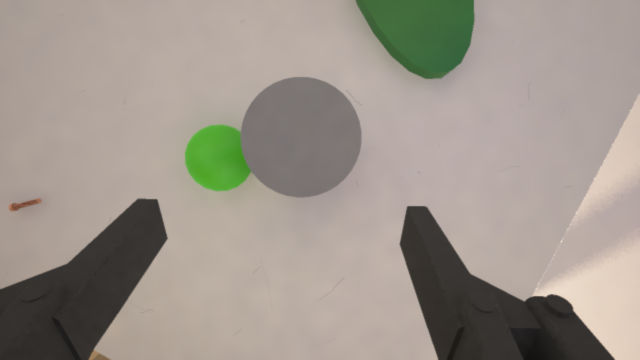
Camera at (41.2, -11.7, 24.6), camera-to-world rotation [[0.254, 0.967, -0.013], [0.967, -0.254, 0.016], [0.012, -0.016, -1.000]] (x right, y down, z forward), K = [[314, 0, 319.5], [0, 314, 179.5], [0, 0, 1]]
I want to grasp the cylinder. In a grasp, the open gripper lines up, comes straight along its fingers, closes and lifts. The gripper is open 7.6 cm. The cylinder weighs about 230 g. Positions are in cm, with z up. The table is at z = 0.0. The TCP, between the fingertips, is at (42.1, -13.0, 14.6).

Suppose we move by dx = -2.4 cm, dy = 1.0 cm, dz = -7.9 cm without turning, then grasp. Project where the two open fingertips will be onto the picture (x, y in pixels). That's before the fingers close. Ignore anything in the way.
(236, 158) and (370, 162)

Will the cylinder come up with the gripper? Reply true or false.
true

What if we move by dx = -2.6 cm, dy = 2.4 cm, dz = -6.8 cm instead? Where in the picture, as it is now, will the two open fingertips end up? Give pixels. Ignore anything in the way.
(256, 147) and (398, 151)

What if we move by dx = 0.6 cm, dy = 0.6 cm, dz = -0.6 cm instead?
(192, 232) and (419, 238)

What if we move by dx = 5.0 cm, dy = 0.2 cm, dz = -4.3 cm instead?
(241, 316) and (409, 320)

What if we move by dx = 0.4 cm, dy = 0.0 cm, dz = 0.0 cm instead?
(166, 233) and (406, 239)
